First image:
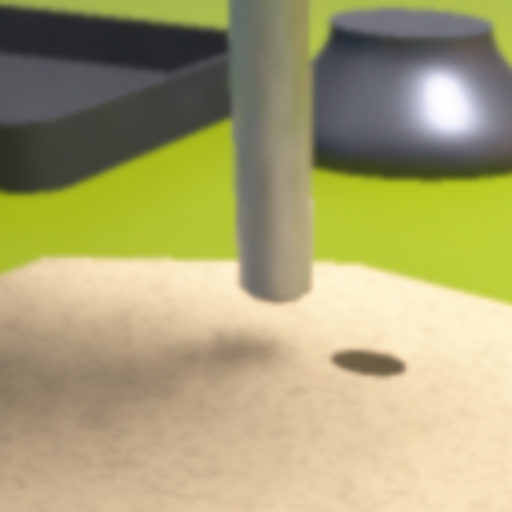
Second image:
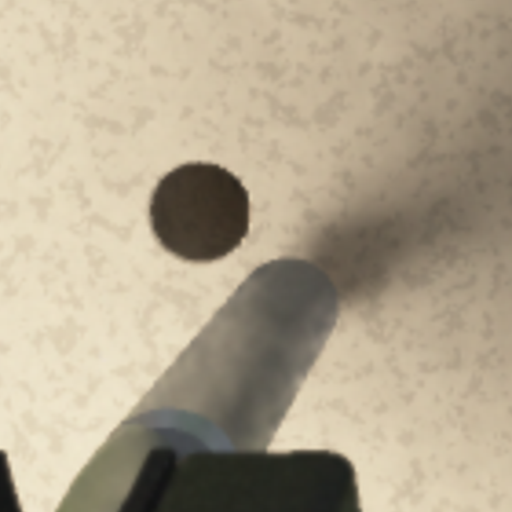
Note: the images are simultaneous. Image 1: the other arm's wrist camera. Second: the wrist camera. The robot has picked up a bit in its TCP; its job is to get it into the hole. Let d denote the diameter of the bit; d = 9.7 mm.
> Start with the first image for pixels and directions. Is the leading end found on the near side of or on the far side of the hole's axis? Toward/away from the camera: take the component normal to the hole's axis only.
Far side
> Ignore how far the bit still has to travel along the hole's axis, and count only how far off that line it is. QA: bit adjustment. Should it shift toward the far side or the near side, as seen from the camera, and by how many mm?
Near side, 3.2 mm
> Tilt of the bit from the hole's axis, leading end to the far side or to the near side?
Far side
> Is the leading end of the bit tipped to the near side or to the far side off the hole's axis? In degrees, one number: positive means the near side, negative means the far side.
-2
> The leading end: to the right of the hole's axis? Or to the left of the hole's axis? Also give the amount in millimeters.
Left, 12.9 mm
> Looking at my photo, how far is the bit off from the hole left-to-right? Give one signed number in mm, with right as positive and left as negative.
-12.9 mm
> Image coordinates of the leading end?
(276, 293)
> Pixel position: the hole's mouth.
(368, 362)
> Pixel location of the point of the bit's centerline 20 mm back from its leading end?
(272, 145)
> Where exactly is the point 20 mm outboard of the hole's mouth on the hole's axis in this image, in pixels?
(385, 220)
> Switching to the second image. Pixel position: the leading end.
(289, 305)
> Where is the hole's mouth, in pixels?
(199, 212)
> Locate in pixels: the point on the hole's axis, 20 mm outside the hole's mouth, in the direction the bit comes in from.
(115, 261)
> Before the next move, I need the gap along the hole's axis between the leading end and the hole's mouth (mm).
6.9 mm
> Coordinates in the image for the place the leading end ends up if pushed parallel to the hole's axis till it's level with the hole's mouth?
(309, 286)
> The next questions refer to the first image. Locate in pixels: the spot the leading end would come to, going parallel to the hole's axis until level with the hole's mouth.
(271, 341)
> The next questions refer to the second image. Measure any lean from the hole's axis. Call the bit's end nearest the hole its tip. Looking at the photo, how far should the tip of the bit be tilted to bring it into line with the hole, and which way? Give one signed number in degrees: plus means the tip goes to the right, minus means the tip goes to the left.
6°
